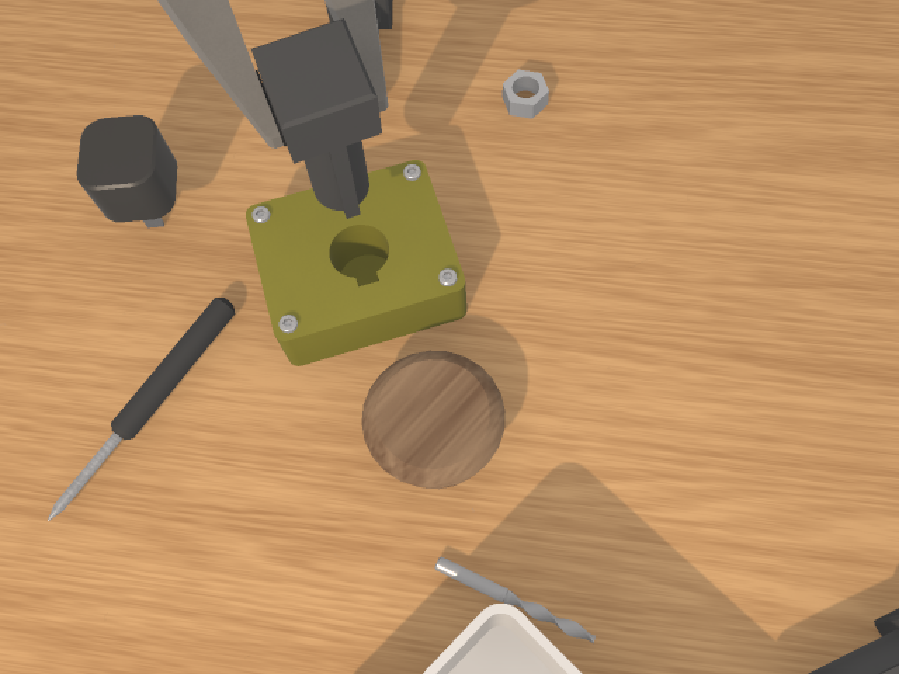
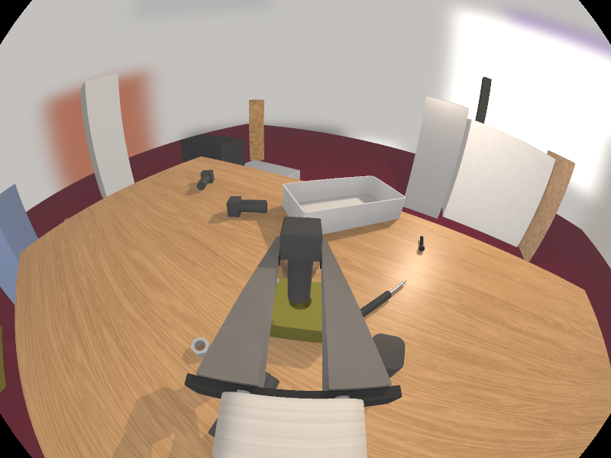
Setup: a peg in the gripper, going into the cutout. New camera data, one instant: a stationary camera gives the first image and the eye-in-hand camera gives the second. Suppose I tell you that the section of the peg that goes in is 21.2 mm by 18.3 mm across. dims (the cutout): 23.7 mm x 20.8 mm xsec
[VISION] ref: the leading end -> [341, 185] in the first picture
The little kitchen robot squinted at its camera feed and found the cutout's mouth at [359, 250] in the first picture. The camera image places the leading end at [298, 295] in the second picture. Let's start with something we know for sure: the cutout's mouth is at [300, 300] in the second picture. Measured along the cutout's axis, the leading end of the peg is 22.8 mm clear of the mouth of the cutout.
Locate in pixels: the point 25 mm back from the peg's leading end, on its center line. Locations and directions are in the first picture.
[331, 146]
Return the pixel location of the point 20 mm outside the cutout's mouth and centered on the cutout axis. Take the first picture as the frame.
[350, 220]
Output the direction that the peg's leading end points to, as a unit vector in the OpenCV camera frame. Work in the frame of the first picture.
[0.00, 0.29, 0.96]
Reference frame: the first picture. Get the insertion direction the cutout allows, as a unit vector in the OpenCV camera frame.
[0.05, 0.39, 0.92]
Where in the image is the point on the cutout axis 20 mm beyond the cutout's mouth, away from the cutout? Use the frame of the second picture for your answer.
[300, 286]
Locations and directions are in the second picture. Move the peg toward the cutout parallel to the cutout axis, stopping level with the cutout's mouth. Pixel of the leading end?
[297, 311]
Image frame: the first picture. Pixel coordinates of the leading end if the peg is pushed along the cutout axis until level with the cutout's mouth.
[351, 221]
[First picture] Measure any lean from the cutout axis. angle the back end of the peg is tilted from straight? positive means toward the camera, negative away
+7°
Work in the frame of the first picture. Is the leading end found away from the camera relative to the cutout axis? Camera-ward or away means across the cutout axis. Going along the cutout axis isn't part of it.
yes
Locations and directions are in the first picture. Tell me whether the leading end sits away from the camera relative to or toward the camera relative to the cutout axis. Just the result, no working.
away
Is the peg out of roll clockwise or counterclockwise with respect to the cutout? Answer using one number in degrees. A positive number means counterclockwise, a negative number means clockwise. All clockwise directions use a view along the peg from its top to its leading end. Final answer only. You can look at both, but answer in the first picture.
+5
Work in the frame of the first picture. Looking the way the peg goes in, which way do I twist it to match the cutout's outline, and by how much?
Clockwise, 5°
